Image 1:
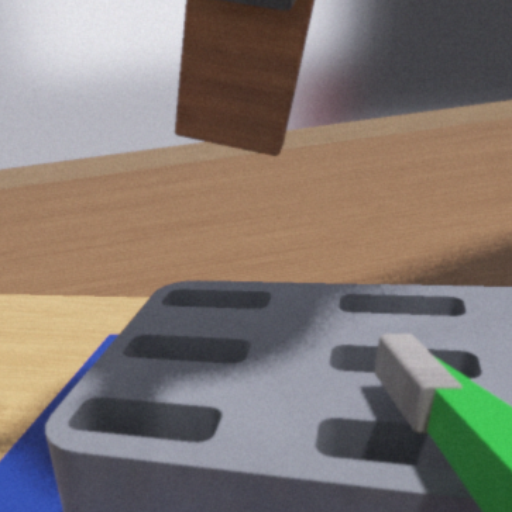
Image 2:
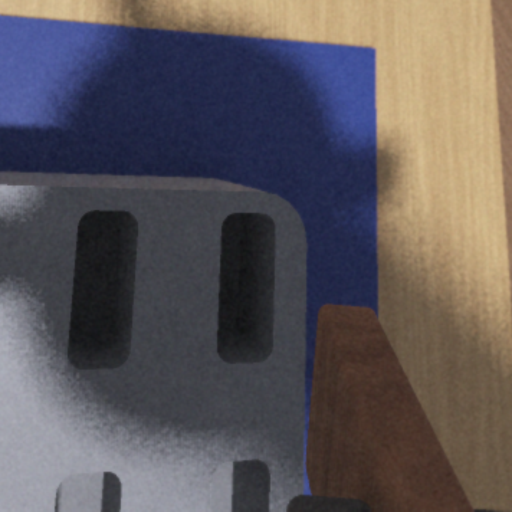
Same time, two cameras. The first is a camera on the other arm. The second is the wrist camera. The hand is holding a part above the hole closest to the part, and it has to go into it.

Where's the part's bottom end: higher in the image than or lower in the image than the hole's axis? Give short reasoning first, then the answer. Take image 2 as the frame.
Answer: Tip at (339, 389), hole at (247, 286)
Gap along the axis ≈ 47.9 mm
Pushed straight in, it lands at (247, 313)
Its miss has a component of 27.5 px toward the bottom of the picture
Scale that way ≈ 4.44 px/mm
Offset = 27.5 / 4.44 = 6.2 mm
=> Lower
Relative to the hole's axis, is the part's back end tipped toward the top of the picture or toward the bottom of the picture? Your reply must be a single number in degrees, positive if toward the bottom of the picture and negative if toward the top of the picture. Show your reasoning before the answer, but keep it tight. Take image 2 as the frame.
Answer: Tip at (339, 389)
20 mm back along its center line: (369, 479)
If it were straight, that would be at (404, 442)
The difference has a component of 36.5 px toward the bottom of the picture
At about 7.91 px/mm, that's 36.5 / 7.91 = 4.6 mm
Its back end leans asin(4.6 / 20) = 13° that way, so its tip points toward the top of the picture
=> 13
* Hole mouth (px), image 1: (216, 298)
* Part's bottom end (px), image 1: (228, 138)
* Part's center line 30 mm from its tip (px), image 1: (246, 21)
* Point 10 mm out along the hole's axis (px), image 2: (261, 296)
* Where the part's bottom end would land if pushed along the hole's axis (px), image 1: (235, 298)
